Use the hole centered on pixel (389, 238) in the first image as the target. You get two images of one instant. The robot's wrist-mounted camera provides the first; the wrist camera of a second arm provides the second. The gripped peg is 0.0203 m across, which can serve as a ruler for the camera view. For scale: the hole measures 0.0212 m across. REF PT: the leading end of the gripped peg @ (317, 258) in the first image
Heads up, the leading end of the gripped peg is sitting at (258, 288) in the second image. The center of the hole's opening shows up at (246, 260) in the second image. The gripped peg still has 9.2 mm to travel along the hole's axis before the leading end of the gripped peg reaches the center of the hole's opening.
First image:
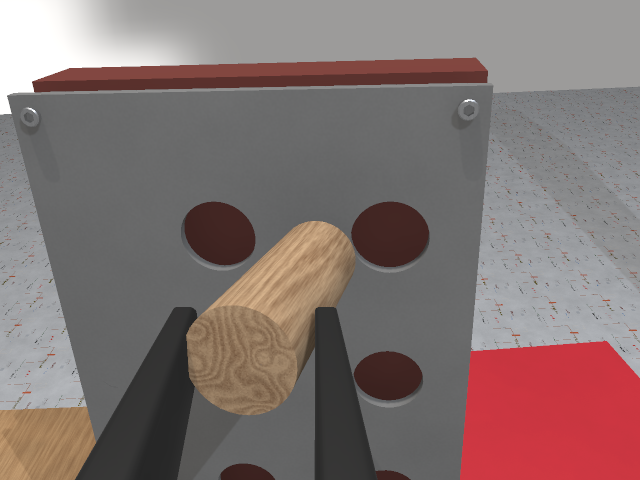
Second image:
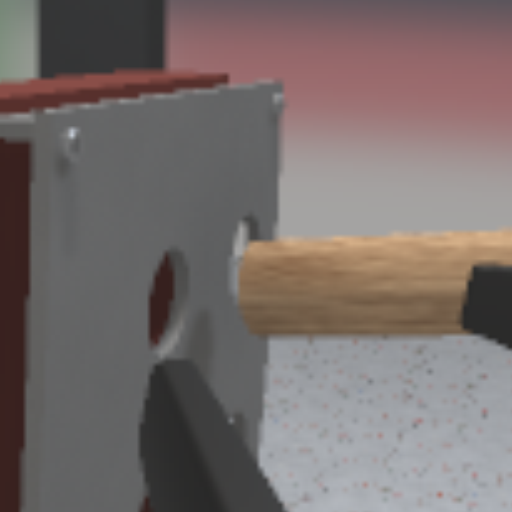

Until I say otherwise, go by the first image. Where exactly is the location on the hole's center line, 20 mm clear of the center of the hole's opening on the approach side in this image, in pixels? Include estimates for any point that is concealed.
(390, 273)
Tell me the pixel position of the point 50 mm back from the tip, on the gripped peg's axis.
(256, 338)
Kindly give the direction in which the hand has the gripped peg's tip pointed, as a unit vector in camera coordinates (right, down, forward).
[0.23, -0.27, 0.94]
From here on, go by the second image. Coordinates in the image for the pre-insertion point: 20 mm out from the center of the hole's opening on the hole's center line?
(329, 270)
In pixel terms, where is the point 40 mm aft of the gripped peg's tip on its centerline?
(438, 284)
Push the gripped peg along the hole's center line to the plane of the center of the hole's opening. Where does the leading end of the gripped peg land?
(218, 282)
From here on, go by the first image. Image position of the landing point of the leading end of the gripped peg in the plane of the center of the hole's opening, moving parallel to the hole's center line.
(320, 243)
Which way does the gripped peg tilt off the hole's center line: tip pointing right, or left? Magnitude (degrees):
Right, 8°
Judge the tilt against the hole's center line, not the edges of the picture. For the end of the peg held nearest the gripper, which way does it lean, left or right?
left
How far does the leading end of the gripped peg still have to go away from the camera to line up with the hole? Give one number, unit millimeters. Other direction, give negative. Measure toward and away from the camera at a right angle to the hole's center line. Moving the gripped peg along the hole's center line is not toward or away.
-3.6
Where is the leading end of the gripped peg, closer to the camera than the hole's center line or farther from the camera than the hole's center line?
Farther
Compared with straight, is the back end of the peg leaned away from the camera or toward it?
Toward the camera
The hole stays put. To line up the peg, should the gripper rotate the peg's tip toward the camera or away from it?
Rotate the tip 9° toward the camera.
